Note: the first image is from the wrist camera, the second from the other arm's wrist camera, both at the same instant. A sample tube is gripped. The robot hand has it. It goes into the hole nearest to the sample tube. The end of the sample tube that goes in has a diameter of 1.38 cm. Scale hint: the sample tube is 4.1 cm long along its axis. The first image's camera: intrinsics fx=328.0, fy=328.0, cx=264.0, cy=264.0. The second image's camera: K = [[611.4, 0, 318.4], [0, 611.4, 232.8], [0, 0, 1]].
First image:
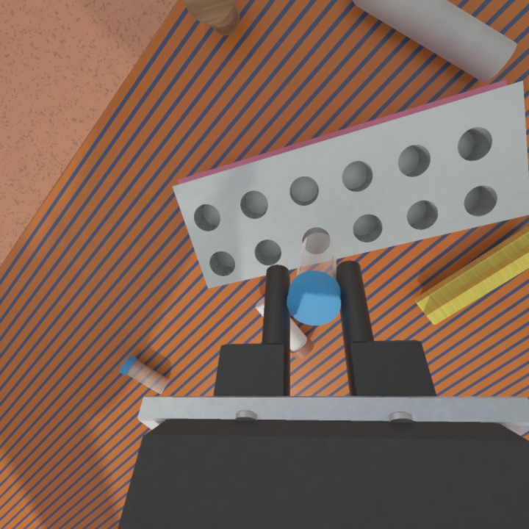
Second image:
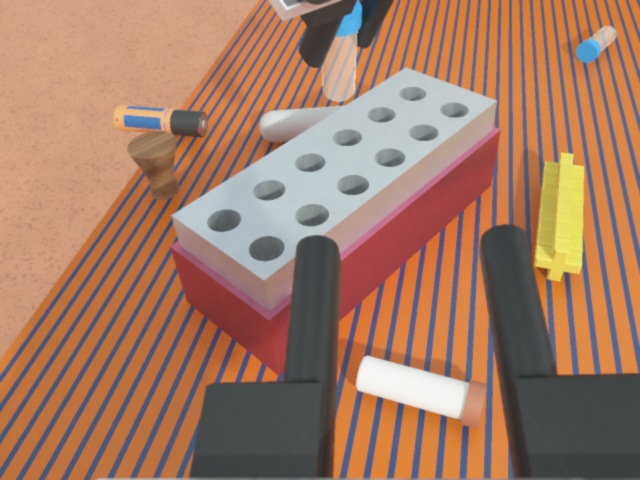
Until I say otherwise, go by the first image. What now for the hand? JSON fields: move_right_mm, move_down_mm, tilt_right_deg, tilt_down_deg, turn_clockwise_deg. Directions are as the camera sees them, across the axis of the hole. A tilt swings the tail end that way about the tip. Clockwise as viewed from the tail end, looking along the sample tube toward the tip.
{"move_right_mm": 0.6, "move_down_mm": 8.8, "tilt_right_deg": 4, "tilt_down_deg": -11, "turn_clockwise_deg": 0}
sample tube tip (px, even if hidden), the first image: (319, 246)
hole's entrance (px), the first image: (316, 241)
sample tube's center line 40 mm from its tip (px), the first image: (313, 302)
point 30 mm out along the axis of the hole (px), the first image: (318, 256)
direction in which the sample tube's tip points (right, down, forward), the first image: [0.19, -0.48, 0.86]
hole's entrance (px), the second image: (352, 184)
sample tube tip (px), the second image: (338, 91)
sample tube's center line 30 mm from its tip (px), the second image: (339, 33)
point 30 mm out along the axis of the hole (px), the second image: (351, 131)
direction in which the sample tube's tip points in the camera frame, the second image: [0.01, 0.58, 0.81]
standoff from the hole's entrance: 46 mm
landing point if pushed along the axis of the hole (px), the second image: (341, 176)
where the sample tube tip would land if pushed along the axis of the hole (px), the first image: (315, 225)

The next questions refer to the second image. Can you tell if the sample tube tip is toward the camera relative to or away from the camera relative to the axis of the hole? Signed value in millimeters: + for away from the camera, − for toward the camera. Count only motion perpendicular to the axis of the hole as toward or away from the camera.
7

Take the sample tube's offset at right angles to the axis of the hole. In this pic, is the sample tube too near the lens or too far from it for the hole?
Too far
